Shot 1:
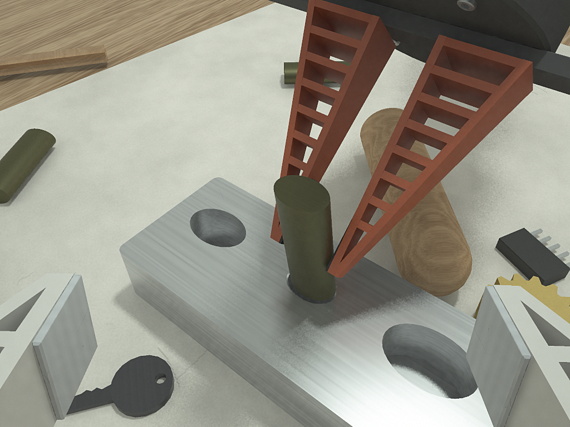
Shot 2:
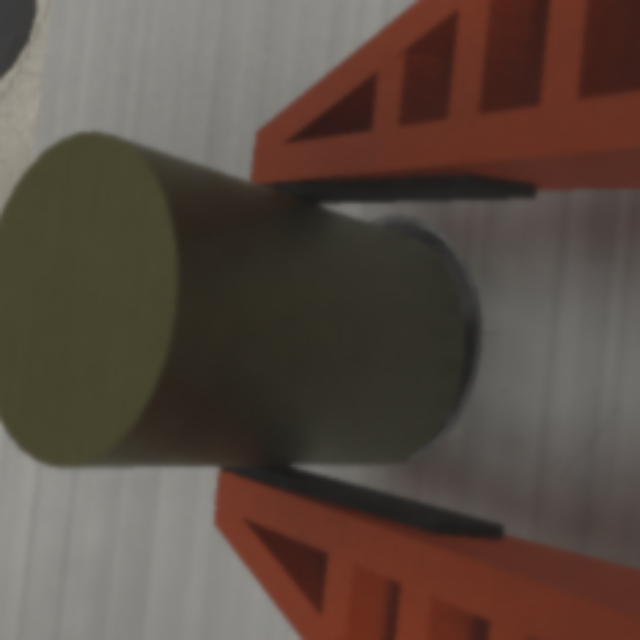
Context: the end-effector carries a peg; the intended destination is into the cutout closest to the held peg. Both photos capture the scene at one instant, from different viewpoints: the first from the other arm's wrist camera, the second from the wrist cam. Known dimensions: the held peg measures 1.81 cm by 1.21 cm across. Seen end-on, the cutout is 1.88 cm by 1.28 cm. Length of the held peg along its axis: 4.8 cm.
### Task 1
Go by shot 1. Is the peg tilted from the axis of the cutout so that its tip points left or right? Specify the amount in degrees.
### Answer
5° right

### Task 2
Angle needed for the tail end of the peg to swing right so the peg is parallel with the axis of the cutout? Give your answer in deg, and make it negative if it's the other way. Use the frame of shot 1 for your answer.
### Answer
5

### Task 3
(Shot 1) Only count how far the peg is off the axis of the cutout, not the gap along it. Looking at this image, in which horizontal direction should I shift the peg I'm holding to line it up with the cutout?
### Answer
To the left.

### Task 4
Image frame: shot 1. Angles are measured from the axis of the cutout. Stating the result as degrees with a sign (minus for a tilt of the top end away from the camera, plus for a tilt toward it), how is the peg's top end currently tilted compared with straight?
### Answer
+6°

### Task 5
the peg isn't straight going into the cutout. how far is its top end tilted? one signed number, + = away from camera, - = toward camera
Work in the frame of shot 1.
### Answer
-6°
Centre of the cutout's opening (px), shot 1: [310, 285]
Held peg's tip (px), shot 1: [313, 282]
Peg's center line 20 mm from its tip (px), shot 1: [308, 250]
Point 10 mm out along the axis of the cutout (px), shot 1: [311, 267]
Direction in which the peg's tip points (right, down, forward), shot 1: [0.11, 0.64, 0.76]
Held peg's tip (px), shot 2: [385, 348]
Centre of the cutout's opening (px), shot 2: [390, 338]
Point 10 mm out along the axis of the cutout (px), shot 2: [361, 334]
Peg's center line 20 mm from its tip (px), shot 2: [283, 331]
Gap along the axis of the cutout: 2 mm
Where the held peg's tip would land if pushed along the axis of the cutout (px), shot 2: [390, 349]
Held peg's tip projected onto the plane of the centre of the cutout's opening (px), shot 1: [312, 286]
